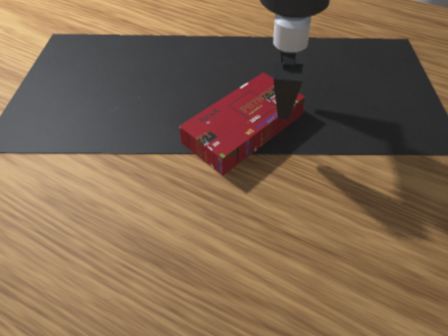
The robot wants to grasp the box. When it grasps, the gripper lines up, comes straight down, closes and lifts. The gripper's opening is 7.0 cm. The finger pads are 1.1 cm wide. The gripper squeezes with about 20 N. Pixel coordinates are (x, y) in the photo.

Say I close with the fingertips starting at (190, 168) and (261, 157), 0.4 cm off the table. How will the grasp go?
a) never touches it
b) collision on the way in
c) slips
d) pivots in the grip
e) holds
c
